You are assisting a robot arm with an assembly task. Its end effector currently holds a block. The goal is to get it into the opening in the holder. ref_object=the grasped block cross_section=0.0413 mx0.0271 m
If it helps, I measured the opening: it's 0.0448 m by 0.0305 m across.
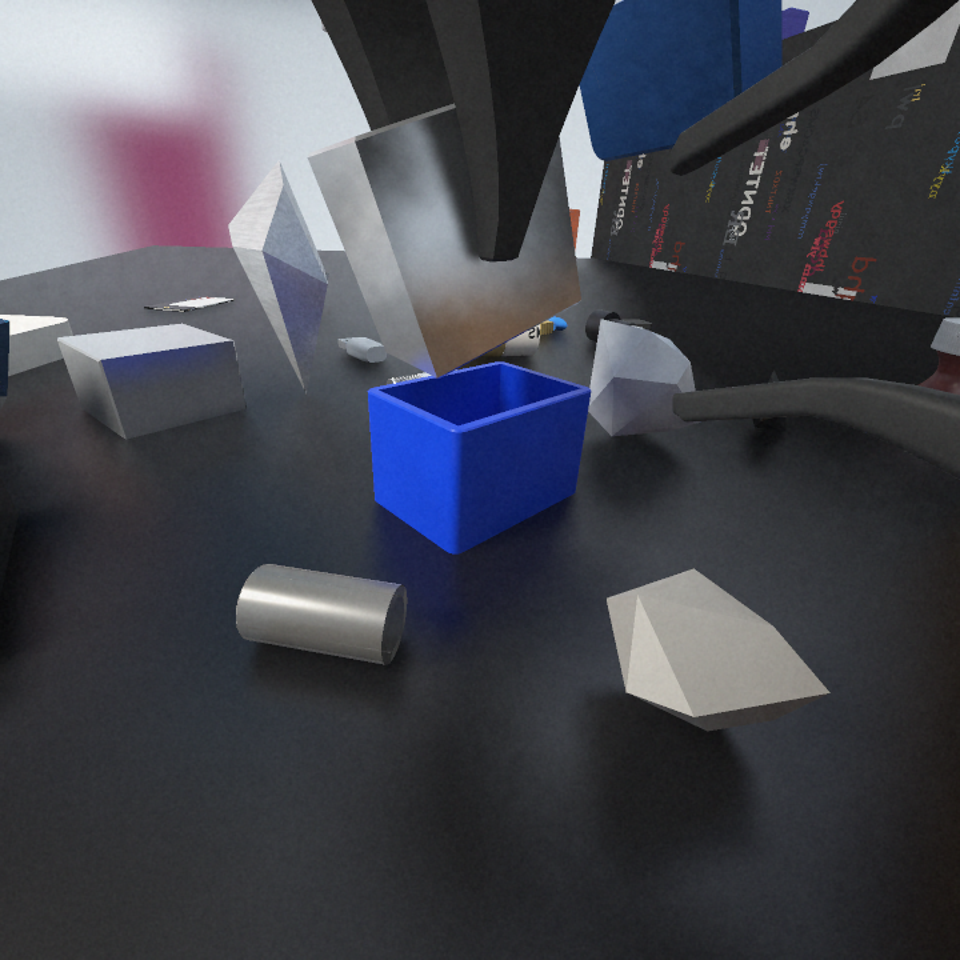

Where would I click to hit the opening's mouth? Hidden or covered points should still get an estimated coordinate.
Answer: (483, 389)
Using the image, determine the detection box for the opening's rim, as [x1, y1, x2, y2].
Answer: [378, 363, 581, 426]
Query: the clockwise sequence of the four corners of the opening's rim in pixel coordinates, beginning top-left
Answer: (378, 389), (501, 363), (581, 388), (458, 426)
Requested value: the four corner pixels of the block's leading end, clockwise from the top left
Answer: (389, 353), (513, 291), (578, 303), (439, 378)
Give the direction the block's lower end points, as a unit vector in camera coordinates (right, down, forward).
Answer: [0.26, 0.76, 0.60]
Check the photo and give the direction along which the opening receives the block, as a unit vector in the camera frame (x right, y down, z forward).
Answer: [-0.04, 0.88, 0.47]
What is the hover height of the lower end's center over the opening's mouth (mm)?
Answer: 15.4
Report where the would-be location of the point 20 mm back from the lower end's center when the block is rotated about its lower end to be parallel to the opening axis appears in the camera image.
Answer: (485, 238)
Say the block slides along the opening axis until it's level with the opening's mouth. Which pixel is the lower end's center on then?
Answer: (478, 390)
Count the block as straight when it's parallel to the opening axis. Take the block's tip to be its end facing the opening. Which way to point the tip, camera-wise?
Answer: Toward the camera.
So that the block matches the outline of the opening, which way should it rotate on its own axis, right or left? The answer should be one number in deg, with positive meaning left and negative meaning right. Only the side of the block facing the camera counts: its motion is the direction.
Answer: -11
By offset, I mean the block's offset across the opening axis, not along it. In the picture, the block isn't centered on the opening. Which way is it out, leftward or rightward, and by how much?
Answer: Leftward, 1.2 mm
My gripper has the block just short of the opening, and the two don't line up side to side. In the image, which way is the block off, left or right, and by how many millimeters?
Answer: Left, 1.2 mm
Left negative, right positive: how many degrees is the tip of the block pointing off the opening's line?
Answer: 17°
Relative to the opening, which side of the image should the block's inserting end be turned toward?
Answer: Left
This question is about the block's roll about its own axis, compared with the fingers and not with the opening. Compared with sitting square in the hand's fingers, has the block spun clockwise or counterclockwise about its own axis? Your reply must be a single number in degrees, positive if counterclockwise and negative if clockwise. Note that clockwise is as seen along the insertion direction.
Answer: +1
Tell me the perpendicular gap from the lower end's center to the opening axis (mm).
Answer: 1.7
